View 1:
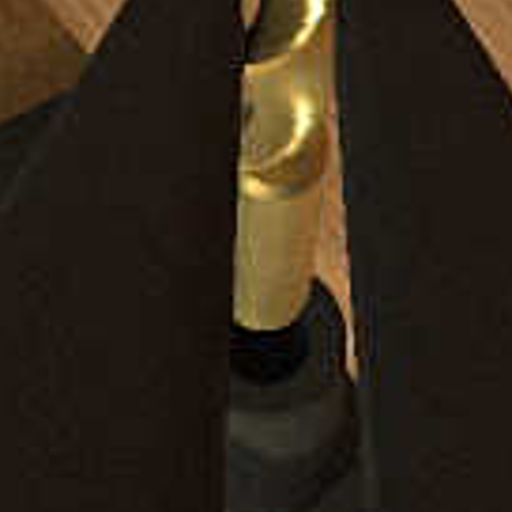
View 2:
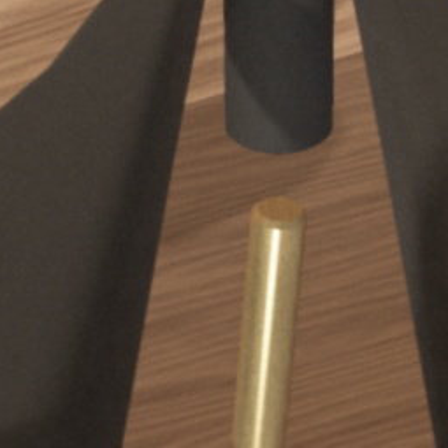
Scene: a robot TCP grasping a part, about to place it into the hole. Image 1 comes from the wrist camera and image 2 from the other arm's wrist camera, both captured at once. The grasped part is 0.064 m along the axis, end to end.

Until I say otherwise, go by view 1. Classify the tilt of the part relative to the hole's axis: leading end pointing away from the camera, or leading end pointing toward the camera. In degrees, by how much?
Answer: away, 4.5°
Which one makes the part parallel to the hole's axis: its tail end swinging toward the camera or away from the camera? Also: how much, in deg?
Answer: away, 4.5°
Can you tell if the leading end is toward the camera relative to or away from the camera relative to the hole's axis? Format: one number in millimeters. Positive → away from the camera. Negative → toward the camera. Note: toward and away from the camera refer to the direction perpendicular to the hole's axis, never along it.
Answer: +0.1
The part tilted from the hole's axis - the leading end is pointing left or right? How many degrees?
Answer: left, 2.1°
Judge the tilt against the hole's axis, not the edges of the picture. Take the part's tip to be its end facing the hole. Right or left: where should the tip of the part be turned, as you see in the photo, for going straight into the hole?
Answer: right
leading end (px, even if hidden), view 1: (264, 287)
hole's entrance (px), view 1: (266, 337)
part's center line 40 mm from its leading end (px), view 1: (282, 71)
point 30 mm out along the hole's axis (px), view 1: (259, 167)
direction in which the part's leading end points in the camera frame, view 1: [-0.02, 0.52, 0.85]
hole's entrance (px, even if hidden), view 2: (278, 128)
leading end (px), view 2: (279, 209)
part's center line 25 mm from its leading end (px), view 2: (261, 412)
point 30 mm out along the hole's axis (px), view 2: (278, 374)
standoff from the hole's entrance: 9.6 mm
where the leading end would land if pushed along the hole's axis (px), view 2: (279, 127)
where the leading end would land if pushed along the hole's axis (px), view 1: (266, 335)
